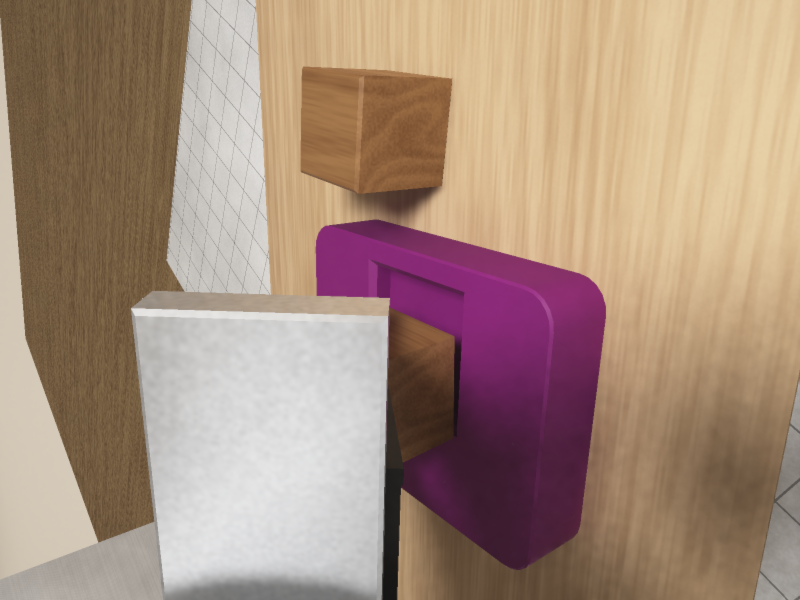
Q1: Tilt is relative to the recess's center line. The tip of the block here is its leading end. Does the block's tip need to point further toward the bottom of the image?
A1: Yes
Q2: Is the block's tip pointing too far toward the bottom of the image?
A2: No
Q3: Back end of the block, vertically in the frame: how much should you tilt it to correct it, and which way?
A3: 3°, up
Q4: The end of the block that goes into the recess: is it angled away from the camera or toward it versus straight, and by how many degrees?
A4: Toward the camera, 2°
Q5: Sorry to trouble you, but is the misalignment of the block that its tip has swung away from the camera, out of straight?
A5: No
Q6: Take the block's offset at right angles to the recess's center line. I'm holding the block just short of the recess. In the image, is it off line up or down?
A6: down
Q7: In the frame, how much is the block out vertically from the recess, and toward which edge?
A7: 7.8 mm, toward the bottom edge
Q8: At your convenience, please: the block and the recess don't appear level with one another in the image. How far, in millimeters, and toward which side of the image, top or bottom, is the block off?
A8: Toward the bottom, 7.8 mm
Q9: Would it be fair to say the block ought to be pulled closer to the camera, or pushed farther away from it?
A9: pushed
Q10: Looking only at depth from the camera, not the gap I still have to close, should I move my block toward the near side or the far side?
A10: Toward the far side.
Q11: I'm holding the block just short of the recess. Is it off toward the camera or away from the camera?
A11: It's off toward the camera.
